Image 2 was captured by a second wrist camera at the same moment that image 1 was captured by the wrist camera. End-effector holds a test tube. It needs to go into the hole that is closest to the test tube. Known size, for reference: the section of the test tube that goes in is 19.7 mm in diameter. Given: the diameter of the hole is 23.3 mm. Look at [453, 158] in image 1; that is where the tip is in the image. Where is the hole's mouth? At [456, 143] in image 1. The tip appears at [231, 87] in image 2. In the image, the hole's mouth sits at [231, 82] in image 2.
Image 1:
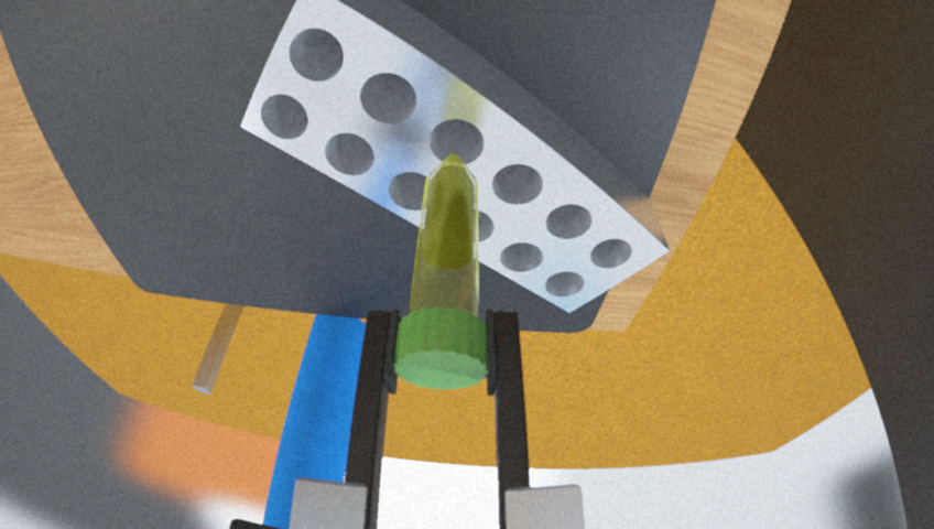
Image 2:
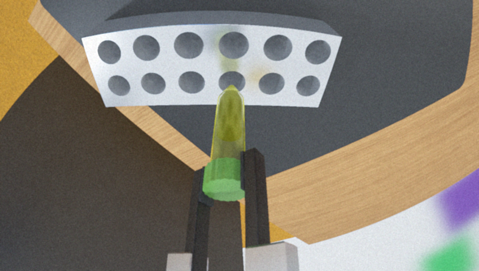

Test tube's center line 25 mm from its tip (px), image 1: [450, 199]
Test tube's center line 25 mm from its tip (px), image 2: [230, 107]
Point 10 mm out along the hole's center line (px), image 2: [232, 89]
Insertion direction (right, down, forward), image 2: [-0.05, -0.74, 0.68]
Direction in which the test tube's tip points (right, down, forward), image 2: [0.00, -0.73, 0.68]
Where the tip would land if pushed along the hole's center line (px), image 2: [231, 81]
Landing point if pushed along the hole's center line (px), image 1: [455, 146]
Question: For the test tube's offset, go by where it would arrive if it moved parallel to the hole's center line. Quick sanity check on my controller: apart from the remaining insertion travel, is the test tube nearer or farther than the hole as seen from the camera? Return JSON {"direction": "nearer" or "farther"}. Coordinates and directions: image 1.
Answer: {"direction": "farther"}
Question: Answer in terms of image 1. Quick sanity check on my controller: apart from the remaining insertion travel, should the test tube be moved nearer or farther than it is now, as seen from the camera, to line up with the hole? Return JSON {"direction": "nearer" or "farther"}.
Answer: {"direction": "nearer"}
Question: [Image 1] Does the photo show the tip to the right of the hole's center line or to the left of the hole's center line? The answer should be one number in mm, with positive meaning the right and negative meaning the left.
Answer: -0.3
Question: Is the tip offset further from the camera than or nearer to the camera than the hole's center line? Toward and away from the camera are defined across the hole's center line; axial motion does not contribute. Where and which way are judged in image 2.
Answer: Nearer
